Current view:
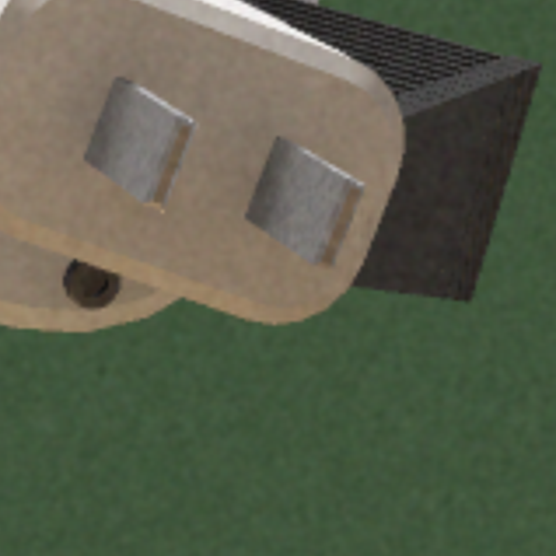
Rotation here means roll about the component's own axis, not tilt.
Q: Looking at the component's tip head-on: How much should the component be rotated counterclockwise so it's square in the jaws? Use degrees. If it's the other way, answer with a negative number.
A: 5.5
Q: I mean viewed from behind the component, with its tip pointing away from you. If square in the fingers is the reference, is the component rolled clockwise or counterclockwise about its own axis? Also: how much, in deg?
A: Counterclockwise, 5.5°
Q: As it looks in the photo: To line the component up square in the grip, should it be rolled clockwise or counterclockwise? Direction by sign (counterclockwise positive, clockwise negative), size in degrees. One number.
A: 5.5
